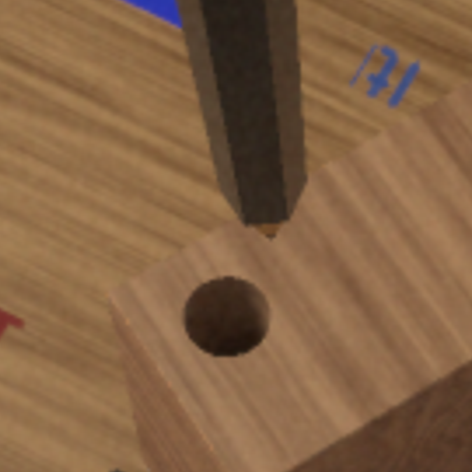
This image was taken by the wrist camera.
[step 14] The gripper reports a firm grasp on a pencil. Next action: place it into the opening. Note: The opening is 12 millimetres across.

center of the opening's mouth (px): [227, 316]
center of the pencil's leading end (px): [270, 234]
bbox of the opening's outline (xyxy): [183, 276, 270, 357]
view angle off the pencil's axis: 18°
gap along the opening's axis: 29.0 mm
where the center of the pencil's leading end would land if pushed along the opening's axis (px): [270, 344]
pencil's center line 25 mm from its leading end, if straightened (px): [271, 107]
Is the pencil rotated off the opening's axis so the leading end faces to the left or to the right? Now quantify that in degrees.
3° right
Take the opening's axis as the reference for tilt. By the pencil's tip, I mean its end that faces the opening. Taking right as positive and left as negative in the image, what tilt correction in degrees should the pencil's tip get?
-3°
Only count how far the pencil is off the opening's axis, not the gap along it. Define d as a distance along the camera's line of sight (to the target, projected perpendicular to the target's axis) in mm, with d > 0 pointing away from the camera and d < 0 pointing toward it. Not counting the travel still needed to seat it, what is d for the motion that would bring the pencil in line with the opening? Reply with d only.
4.4
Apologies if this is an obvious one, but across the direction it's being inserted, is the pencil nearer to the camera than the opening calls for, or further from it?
nearer
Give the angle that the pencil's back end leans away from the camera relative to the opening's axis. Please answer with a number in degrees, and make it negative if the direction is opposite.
-12
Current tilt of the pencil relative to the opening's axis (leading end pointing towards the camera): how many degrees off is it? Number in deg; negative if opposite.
-12
